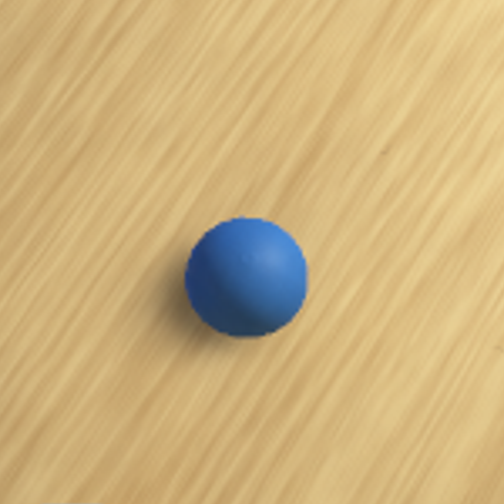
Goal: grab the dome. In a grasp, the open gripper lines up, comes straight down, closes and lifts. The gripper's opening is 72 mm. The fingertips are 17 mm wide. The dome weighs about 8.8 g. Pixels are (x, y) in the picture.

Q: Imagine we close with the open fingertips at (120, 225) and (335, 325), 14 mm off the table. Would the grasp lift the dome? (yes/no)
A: no
